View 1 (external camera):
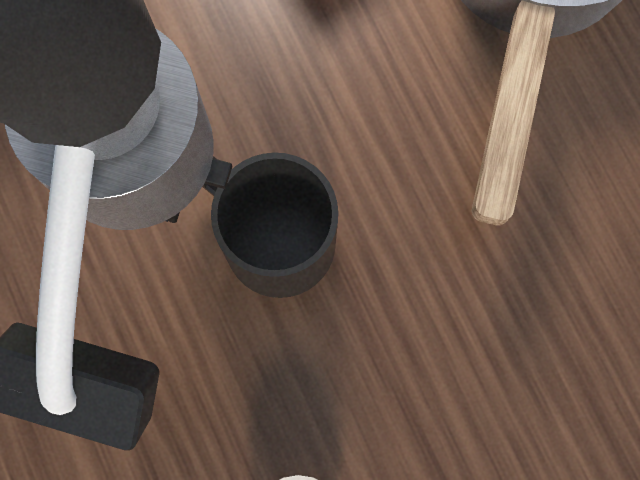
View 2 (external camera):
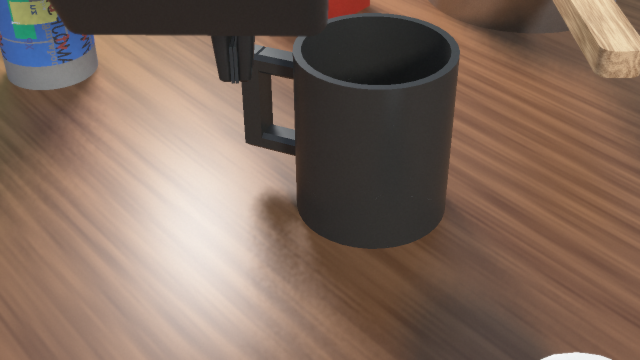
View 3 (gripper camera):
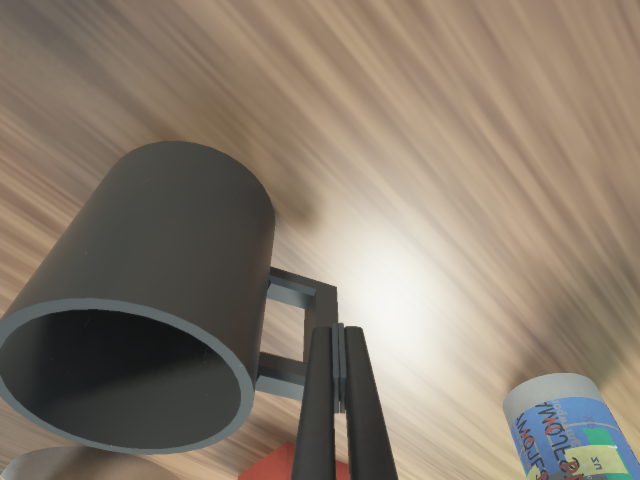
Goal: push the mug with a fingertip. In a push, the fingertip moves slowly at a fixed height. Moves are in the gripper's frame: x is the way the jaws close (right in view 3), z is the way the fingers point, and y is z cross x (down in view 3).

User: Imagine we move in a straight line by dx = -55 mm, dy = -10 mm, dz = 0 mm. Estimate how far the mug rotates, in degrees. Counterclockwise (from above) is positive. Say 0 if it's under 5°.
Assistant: 40

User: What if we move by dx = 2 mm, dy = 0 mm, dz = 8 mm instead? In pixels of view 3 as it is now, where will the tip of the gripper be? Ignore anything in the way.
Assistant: [345, 318]

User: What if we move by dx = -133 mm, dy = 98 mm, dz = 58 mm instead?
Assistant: [65, 382]
